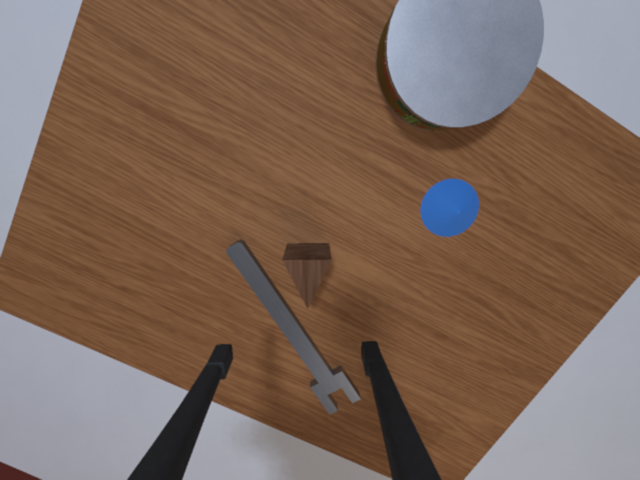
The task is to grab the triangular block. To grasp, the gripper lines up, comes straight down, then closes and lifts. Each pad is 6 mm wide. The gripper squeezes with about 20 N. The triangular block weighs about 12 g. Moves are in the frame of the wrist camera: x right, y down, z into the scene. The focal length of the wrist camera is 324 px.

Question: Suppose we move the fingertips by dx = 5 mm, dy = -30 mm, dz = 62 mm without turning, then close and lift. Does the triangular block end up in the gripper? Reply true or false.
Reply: true

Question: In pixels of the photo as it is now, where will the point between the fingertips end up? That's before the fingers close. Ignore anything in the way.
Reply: [311, 272]

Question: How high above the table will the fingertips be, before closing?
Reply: 33 mm

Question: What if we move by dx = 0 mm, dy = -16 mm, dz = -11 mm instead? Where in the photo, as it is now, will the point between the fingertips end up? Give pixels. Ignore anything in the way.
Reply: [295, 321]

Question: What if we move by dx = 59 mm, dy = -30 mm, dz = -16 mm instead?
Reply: [438, 291]

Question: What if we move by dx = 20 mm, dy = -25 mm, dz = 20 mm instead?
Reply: [338, 289]

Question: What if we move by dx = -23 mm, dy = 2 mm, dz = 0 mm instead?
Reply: [246, 353]

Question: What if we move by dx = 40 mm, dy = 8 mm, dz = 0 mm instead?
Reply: [383, 368]

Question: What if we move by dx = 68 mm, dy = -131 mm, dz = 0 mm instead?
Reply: [444, 66]

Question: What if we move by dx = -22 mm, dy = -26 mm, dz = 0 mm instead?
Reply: [250, 293]
